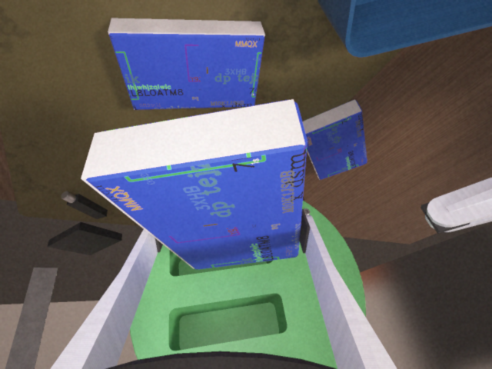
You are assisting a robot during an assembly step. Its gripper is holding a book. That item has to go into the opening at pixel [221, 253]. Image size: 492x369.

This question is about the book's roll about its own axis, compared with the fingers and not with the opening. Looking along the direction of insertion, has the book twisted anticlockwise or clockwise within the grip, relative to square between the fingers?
anticlockwise
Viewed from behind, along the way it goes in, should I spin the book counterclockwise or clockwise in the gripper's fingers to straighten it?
clockwise
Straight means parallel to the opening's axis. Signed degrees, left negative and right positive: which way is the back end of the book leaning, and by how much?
-10.2°
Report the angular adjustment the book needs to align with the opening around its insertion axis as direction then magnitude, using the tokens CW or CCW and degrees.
CCW 3.7
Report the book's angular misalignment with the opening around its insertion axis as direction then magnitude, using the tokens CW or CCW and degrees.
CW 3.7
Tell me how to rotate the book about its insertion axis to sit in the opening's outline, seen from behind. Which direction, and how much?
Counterclockwise, 3.7 degrees
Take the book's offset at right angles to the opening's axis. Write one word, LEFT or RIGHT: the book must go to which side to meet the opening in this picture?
LEFT
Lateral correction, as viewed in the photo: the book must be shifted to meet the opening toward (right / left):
Left
